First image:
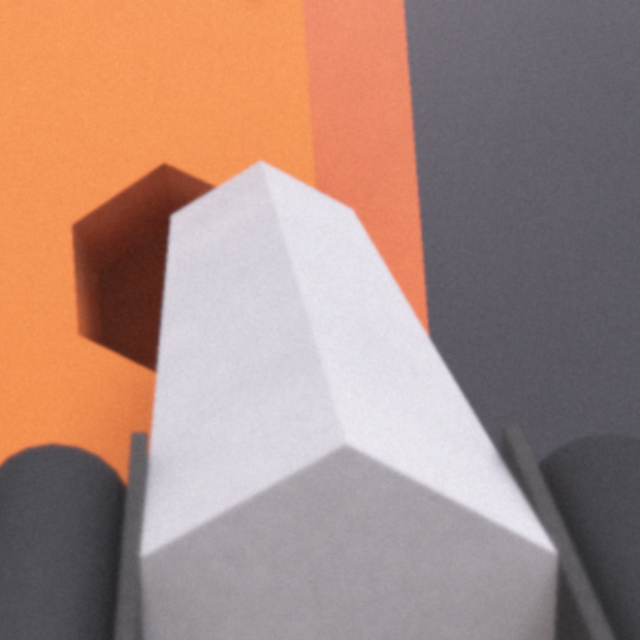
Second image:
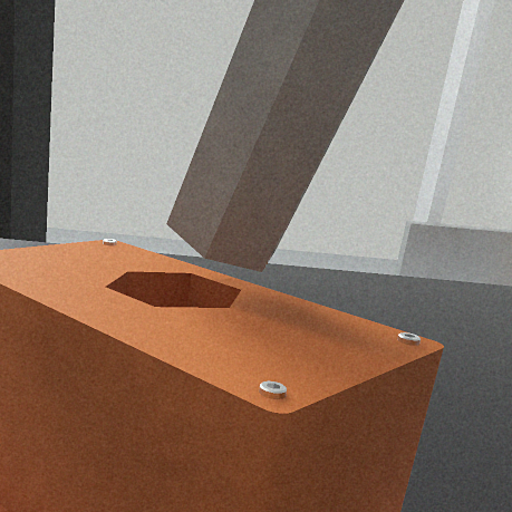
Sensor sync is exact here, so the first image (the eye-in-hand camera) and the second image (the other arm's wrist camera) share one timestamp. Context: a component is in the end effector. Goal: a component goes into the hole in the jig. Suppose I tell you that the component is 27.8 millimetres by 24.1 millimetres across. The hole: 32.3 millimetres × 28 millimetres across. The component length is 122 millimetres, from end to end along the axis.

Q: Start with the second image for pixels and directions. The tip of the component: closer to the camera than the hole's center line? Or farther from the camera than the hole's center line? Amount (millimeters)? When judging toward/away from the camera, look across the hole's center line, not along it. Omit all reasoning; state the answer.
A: Farther, 8.6 mm

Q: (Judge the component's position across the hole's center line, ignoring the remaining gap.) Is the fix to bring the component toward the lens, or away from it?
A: Toward the lens, 8.6 mm.

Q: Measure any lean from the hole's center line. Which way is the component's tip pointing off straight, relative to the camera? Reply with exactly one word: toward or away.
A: away

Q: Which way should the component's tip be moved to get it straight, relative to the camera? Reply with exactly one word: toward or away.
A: toward

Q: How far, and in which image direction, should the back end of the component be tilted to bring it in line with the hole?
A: 15° to the left

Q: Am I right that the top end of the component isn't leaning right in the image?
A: No

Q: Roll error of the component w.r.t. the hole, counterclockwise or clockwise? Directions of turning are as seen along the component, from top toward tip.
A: Clockwise

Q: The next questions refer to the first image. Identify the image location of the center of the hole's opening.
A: (171, 272)

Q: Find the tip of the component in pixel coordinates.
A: (261, 263)

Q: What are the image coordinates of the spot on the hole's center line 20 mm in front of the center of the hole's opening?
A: (165, 248)

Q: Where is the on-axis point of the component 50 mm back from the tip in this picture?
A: (281, 357)

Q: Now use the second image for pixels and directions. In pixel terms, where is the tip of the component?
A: (222, 238)

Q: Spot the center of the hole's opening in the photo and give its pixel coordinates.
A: (174, 288)

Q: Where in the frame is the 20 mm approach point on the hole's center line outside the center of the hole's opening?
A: (184, 199)

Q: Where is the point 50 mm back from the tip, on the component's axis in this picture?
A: (324, 13)

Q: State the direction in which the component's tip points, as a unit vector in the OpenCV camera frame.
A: [-0.31, 0.77, 0.56]

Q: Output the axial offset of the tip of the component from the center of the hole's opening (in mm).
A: 10.9 mm

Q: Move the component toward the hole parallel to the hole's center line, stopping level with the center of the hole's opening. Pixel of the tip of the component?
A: (216, 283)

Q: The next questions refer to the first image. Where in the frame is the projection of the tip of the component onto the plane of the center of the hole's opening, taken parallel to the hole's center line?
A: (260, 275)

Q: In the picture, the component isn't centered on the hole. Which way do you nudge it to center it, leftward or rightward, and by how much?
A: Leftward, 12.7 mm

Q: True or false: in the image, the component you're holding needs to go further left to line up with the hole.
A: True
